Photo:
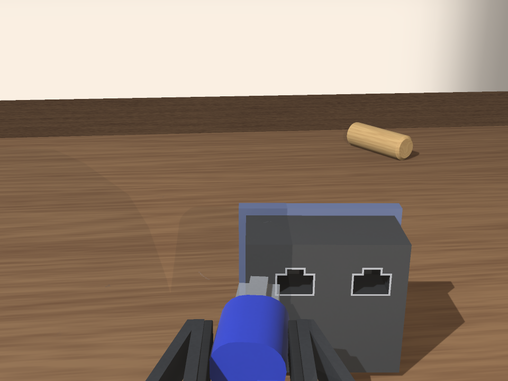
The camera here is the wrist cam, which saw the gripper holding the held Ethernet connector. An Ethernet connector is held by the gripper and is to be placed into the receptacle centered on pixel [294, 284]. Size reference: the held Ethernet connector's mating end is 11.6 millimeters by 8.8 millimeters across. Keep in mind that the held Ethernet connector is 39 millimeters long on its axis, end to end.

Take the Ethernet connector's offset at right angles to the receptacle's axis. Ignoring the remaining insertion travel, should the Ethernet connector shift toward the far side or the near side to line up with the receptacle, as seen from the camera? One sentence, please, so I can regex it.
It should shift toward the far side.
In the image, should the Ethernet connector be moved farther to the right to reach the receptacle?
Yes
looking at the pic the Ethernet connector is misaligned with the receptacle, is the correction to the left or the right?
to the right
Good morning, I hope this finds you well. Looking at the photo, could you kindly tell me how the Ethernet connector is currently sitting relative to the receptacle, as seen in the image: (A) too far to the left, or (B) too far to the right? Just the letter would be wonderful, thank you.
A
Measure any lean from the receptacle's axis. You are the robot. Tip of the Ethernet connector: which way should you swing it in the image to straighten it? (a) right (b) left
b
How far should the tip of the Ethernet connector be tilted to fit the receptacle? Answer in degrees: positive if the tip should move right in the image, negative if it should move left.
-4°
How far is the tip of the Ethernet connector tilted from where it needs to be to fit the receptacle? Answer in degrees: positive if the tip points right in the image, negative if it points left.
+4°
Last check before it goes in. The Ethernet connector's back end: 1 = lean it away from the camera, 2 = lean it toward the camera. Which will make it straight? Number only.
1
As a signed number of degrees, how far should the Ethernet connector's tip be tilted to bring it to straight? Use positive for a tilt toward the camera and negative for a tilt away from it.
+4°
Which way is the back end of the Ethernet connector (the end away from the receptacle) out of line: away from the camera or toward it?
Toward it
